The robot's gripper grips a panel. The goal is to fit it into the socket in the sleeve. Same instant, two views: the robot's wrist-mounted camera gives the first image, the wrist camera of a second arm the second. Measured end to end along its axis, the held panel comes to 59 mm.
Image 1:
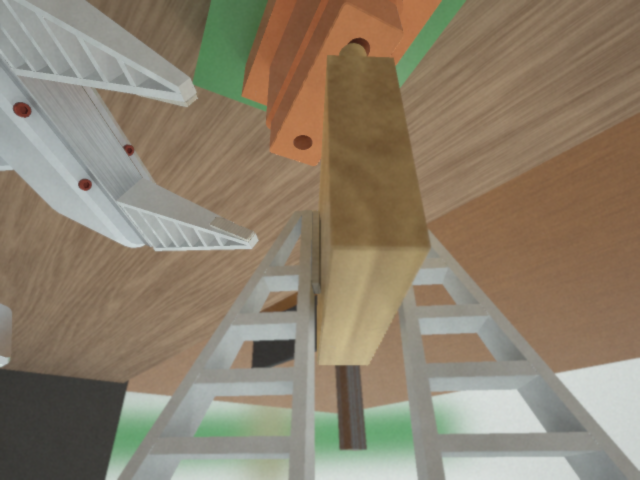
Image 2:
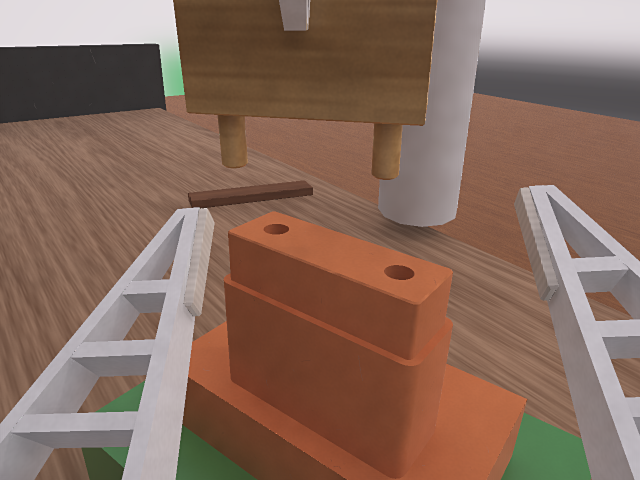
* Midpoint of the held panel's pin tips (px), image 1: (344, 121)
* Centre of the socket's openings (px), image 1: (327, 101)
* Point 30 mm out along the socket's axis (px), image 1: (331, 170)
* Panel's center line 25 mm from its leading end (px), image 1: (348, 189)
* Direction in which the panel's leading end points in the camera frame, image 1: [0.00, -0.83, 0.56]
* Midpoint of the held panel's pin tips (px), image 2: (307, 170)
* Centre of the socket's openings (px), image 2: (332, 248)
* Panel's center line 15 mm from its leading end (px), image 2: (307, 109)
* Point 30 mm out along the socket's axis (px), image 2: (337, 131)
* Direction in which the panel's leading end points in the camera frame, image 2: [0.00, 0.89, 0.46]
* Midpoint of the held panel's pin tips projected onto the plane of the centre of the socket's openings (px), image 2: (306, 239)
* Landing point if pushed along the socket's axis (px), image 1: (340, 80)

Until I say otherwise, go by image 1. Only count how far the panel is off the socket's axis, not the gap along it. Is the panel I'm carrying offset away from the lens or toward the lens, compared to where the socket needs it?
It's offset toward the lens.

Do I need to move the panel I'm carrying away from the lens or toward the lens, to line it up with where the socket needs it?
I need to move it away from the lens.

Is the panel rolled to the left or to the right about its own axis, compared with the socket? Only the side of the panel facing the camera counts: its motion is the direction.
Left

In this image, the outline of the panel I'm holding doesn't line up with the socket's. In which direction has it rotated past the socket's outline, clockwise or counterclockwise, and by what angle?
Counterclockwise, 24°.

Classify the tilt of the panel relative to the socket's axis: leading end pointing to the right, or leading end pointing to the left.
Right

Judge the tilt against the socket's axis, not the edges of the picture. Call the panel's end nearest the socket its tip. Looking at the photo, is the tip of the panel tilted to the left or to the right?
To the right.

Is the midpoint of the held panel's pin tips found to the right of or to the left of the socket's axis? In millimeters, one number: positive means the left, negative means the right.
-4.8

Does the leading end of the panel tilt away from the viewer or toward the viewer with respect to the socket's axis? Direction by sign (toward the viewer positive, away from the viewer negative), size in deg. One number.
-1

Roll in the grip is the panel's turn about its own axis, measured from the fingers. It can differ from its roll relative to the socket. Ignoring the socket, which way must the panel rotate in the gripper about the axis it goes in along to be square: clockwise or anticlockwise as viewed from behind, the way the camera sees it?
anticlockwise

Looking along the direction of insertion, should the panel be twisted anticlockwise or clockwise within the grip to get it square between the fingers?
anticlockwise

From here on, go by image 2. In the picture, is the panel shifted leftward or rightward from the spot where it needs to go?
It's shifted leftward.

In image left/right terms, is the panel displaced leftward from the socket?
Yes

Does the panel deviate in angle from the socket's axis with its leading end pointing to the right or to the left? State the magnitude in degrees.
Right, 1 degree
